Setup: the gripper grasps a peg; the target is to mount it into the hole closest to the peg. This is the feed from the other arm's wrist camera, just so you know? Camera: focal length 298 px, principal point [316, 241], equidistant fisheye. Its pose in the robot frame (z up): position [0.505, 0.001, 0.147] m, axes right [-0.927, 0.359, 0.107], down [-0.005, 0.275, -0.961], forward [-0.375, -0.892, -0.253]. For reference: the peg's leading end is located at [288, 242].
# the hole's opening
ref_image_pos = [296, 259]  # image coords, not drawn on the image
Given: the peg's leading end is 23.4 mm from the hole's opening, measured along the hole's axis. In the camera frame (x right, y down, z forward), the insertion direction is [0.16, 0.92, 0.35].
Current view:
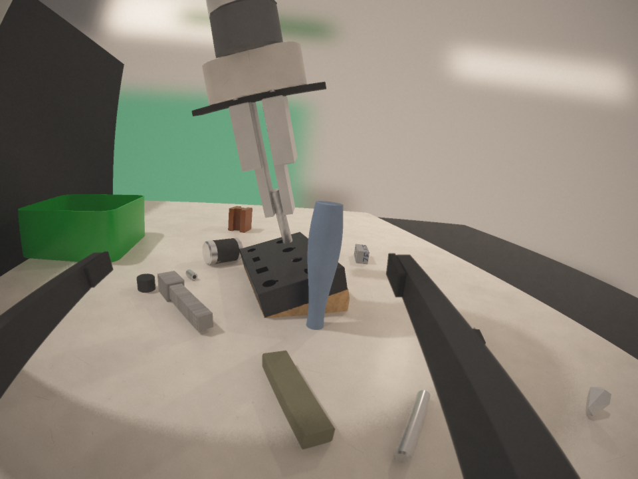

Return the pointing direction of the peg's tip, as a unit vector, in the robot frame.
[-0.35, -0.18, -0.92]

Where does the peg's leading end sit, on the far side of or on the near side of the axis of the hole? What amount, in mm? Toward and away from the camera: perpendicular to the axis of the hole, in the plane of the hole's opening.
Unclear from this view: probably between 6.0 mm to the near side and 6.0 mm to the far side. I'd look again from closer, or from another side.

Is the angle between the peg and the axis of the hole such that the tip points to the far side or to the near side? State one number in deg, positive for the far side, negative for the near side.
11

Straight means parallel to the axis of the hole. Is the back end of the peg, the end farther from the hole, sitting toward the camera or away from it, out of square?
Toward the camera

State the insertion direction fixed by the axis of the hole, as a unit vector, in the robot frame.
[-0.29, 0.00, -0.96]

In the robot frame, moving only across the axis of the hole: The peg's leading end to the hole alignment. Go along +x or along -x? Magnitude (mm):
5.9 mm -x

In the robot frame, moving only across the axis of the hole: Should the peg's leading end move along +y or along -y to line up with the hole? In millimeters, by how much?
Unclear from this view: somewhere between 7.0 mm -y and 4.0 mm +y. I'd look again from closer, or from another side.

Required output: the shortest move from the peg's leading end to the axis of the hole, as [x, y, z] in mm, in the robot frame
[-5.9, -2.1, 1.8]

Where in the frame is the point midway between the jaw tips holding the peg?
[280, 212]

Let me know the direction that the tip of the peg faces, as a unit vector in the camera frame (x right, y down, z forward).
[0.17, 0.84, 0.52]

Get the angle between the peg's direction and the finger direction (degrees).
6

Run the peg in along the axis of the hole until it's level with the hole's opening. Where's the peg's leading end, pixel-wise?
[292, 261]
